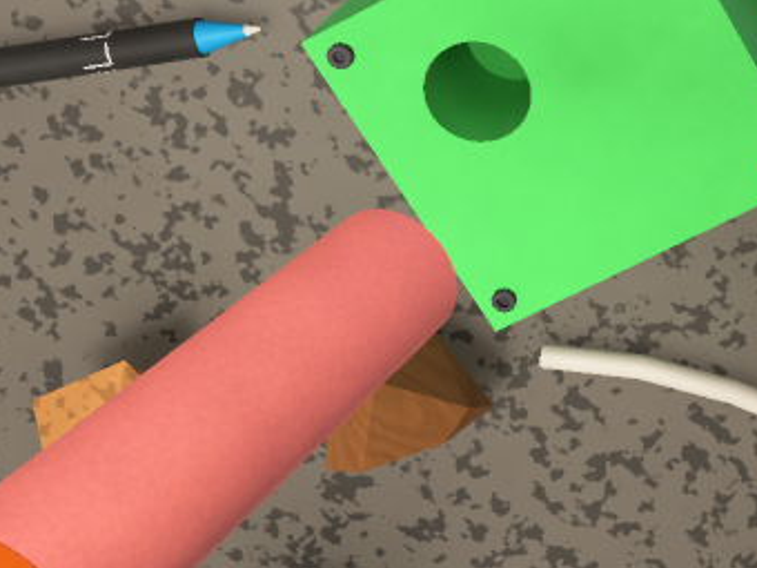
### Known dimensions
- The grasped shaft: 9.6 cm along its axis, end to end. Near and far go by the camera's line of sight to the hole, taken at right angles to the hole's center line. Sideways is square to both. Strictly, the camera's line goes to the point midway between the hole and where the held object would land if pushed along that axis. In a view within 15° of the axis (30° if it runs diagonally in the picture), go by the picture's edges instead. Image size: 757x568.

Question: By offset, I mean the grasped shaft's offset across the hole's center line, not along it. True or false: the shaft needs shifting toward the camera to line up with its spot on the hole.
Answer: False
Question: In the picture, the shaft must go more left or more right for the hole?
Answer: More left
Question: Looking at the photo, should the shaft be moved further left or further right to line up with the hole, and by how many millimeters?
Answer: Further left, 3.7 mm
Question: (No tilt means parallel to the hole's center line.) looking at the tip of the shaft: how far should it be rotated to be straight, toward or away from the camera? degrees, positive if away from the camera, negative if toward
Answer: +10°
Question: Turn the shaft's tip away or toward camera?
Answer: away
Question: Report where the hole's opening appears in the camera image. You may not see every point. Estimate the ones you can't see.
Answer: [477, 92]
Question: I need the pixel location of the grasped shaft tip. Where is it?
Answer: [392, 274]
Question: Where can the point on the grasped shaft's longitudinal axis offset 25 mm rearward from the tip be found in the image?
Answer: [285, 366]
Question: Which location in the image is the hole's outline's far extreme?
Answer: [451, 134]
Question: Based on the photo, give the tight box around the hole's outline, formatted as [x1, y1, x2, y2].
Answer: [423, 41, 531, 141]
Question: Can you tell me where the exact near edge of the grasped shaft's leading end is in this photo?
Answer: [420, 224]
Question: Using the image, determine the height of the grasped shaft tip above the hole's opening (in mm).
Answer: 75.2
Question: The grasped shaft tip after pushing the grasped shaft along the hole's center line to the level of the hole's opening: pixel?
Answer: [501, 91]
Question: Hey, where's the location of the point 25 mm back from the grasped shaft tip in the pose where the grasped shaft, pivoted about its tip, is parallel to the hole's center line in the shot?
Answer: [337, 366]
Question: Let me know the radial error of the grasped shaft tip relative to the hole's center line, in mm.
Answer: 4.6
